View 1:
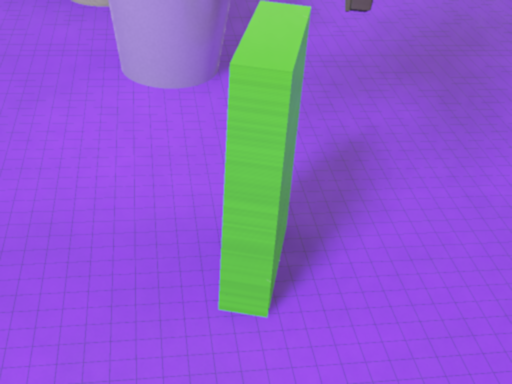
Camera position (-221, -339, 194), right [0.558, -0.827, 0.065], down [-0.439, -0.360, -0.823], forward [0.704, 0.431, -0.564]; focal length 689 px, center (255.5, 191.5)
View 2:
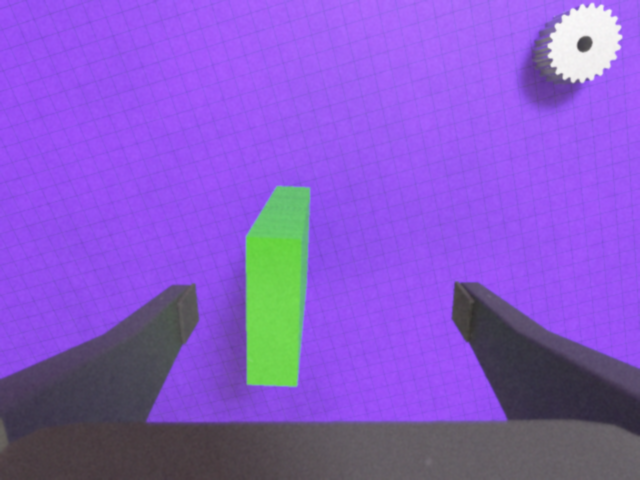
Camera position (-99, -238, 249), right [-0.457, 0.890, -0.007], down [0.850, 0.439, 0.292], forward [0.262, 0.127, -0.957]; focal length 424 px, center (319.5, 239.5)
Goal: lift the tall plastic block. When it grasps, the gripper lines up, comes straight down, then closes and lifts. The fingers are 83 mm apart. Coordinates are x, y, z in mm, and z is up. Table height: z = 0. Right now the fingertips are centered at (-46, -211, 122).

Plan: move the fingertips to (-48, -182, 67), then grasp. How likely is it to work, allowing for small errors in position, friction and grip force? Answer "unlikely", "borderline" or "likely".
unlikely

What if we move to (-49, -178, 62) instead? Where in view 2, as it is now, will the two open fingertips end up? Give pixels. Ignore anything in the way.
(301, 270) and (477, 269)

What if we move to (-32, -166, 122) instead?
(301, 388) and (540, 387)
